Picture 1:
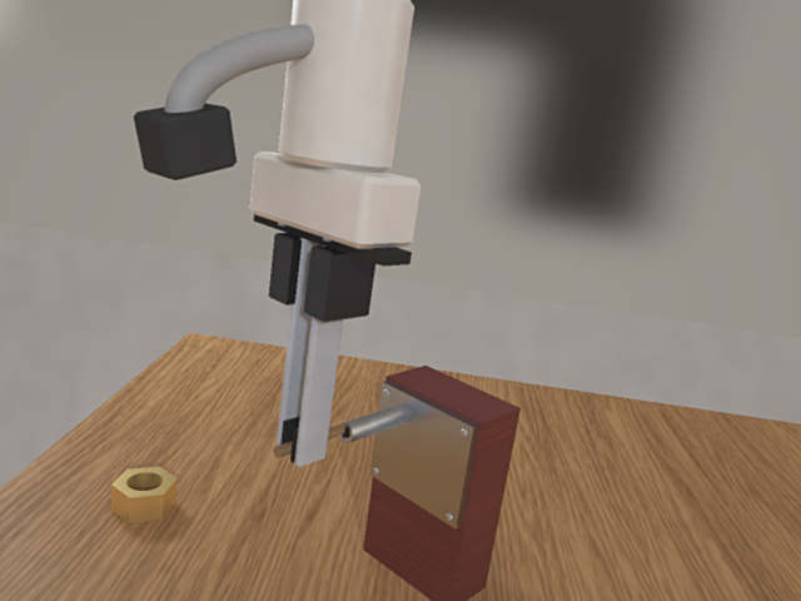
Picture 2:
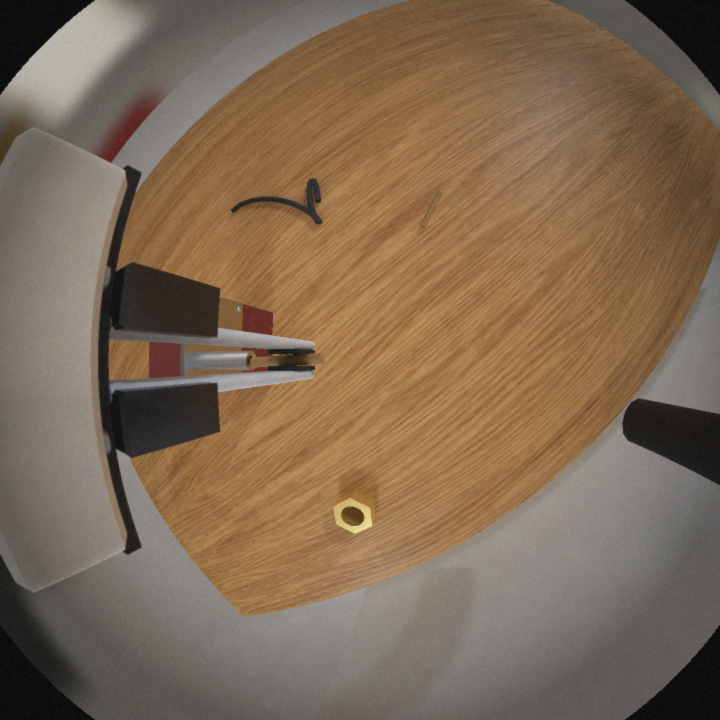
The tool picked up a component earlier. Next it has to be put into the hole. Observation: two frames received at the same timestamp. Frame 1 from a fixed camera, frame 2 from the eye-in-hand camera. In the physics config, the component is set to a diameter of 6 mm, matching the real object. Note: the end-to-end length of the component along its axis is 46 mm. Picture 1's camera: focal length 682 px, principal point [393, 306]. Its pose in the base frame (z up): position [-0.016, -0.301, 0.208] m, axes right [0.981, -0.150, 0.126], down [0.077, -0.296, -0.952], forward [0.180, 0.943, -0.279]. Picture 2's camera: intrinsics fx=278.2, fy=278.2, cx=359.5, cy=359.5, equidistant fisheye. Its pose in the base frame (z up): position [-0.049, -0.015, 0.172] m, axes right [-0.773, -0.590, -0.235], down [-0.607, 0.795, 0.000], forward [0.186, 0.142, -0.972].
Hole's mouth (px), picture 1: [345, 433]
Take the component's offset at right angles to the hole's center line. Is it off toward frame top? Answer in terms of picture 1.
Yes
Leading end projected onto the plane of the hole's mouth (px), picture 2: [249, 362]
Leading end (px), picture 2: [252, 362]
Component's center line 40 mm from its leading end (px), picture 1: [286, 449]
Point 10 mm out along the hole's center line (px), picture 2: [264, 360]
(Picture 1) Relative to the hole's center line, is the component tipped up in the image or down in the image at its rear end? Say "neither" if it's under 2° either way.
neither
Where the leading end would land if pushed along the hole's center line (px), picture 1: [344, 427]
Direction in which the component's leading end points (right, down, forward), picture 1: [0.65, -0.12, 0.75]
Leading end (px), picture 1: [340, 429]
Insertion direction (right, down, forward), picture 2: [-0.97, 0.00, 0.23]
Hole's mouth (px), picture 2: [251, 360]
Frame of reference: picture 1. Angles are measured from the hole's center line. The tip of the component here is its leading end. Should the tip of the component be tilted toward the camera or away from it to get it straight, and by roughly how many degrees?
Toward the camera, 2.8°
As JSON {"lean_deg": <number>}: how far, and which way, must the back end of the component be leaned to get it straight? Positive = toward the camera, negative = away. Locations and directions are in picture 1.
{"lean_deg": -2.8}
